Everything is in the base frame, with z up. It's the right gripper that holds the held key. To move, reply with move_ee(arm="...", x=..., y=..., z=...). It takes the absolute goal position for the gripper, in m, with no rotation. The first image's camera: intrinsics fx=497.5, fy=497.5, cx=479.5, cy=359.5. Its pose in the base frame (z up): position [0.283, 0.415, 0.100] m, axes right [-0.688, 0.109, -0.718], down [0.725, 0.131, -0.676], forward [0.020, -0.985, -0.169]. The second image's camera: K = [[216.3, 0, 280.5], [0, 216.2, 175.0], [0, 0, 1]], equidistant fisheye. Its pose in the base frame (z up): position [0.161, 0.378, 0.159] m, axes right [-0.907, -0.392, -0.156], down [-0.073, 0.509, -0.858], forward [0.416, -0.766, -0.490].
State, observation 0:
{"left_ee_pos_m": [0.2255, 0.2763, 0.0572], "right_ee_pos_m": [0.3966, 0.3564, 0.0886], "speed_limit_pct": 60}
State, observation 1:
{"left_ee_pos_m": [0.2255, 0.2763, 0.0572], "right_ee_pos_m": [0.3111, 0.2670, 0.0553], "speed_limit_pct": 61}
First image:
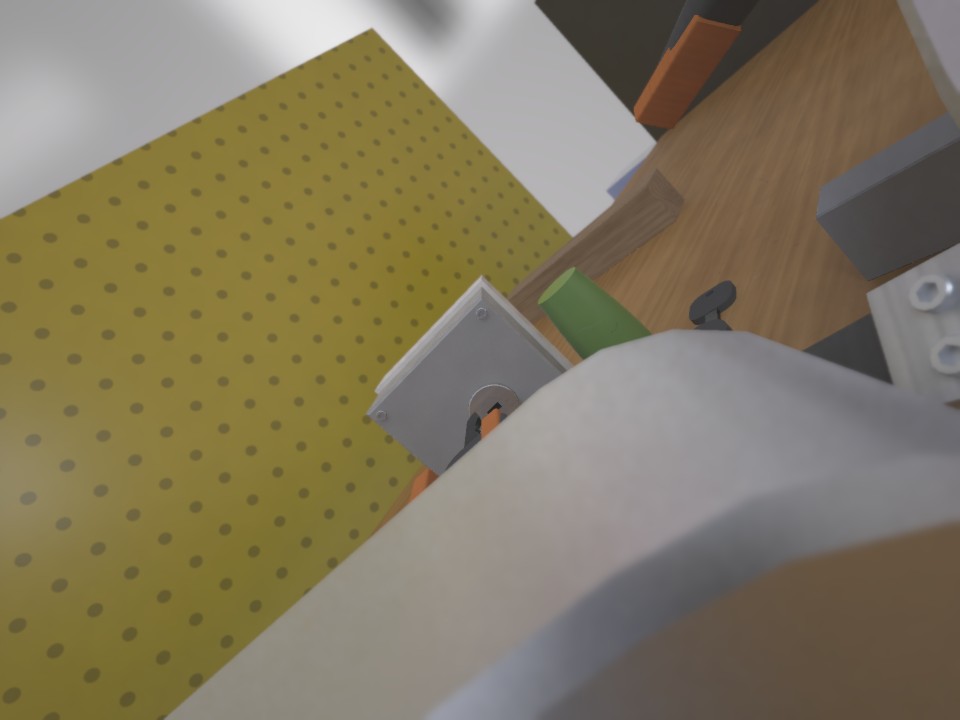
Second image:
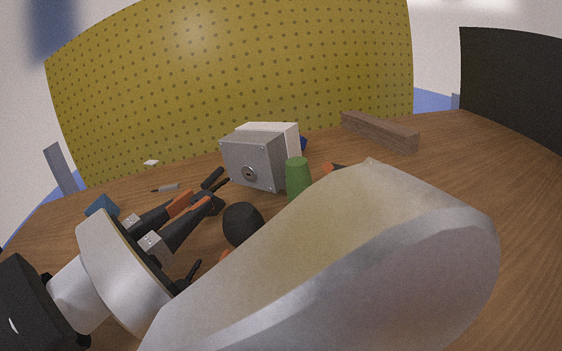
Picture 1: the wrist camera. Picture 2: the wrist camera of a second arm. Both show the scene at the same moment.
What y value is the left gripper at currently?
0.2763
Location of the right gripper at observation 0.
[0.3966, 0.3564, 0.0886]
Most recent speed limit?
61%
